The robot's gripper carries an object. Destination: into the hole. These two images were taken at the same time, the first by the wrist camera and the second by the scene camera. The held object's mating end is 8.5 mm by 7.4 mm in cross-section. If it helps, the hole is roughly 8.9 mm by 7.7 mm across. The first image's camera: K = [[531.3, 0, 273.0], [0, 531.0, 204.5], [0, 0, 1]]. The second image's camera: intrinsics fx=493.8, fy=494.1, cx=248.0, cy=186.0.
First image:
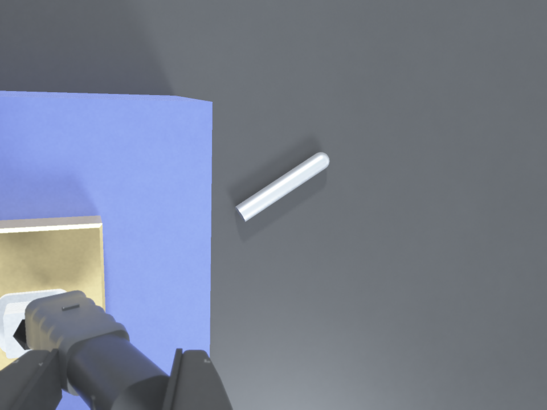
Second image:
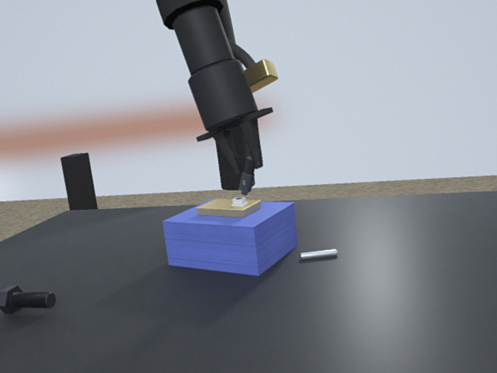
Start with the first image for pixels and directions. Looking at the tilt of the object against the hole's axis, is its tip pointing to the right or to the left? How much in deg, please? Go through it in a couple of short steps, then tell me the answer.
Tip at (49, 311)
30 mm back along its center line: (105, 368)
If it were straight, that would be at (43, 381)
The difference has a component of 61.3 px to the right
At about 6.01 px/mm, that's 61.3 / 6.01 = 10.2 mm
Its back end leans asin(10.2 / 30) = 20° that way, so its tip points to the left
=> Left, 20°
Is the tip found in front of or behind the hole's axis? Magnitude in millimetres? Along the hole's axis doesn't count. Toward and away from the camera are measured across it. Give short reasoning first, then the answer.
The first image: tip at (49, 311), hole at (33, 333)
The second image: tip at (244, 194), hole at (238, 198)
Let g be the gap along the axis, d the offset away from the first image's camera, and s the offset to the right in the first image
s ≈ 2.7 mm
In the first image it looks -4.9 mm out along the axis: 0.43 g + 0.9 d - 0.02 s = -4.9
In the second image it looks 4.5 mm out along the axis: 0.97 g - 0.17 d - 0.15 s = 4.5
Solving: g = 3.8 mm, d = -7.2 mm
=> In front, 7.2 mm
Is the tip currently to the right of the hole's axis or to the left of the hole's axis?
Right
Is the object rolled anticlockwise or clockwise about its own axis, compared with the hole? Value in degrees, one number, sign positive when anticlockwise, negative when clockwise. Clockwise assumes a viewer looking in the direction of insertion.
0
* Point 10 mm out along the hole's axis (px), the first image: (31, 354)
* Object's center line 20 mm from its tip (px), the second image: (247, 178)
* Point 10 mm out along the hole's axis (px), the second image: (238, 190)
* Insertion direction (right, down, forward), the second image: [0.10, 0.97, 0.20]
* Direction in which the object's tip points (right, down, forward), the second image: [-0.20, 0.91, 0.37]
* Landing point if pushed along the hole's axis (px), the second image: (244, 197)
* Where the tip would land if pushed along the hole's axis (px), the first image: (49, 305)
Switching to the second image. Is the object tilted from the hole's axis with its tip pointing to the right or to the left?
Left
